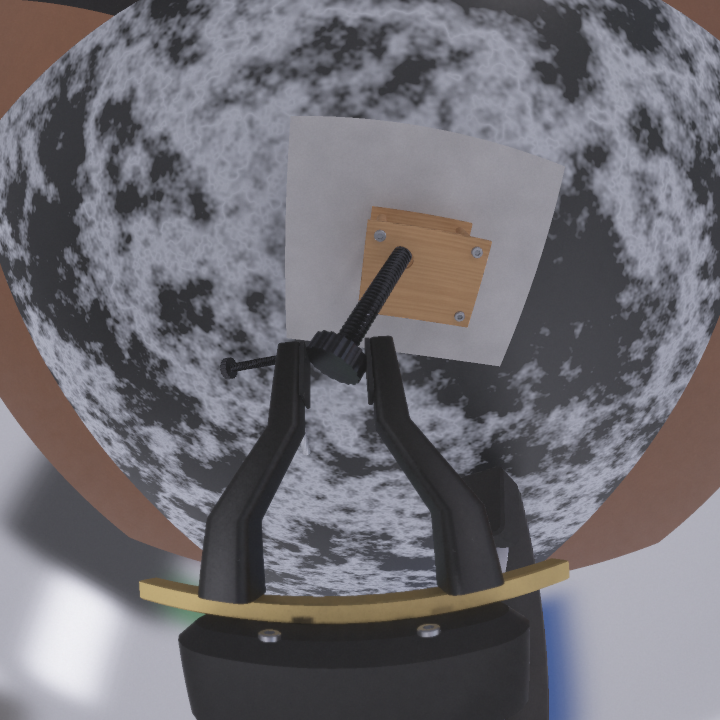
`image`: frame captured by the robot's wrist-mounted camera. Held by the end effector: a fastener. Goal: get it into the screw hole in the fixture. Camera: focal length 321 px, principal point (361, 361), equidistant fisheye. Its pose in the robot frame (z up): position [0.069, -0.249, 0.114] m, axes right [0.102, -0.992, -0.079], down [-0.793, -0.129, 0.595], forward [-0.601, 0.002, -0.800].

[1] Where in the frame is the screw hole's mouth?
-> (402, 259)

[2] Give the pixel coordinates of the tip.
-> (403, 253)

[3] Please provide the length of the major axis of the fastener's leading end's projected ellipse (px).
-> 20 px

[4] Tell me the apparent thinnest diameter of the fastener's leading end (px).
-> 14 px

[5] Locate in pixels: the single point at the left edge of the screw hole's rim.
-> (391, 260)

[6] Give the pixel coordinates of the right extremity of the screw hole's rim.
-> (413, 258)

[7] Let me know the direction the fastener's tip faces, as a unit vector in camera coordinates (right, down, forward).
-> [0.46, -0.79, 0.42]

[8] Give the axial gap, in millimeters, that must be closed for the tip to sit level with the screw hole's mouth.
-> 2 mm

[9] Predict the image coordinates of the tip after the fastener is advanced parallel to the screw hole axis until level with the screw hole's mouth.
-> (402, 252)

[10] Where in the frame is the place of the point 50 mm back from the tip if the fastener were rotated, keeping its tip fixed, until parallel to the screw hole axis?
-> (410, 313)

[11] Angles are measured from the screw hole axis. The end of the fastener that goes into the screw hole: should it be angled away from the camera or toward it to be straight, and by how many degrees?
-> Away from the camera, 20.5°

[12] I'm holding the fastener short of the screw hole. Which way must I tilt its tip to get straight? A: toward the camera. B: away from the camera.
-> B

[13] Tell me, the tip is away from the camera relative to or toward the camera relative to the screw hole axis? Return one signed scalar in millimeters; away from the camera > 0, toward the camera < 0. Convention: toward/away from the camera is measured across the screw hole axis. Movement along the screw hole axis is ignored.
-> -3

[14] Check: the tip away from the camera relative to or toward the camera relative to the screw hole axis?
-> Toward

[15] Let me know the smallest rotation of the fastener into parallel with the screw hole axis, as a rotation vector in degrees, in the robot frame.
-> [21, 26, 0]

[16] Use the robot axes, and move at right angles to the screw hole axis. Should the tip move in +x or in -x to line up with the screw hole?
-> -x

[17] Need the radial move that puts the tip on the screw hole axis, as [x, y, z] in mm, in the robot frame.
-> [-3.0, -0.4, 0.0]

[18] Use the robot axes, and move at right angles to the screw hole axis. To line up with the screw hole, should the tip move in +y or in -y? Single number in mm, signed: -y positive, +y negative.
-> 0

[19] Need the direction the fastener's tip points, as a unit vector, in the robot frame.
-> [0.42, -0.35, -0.84]

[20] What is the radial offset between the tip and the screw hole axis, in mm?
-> 3 mm
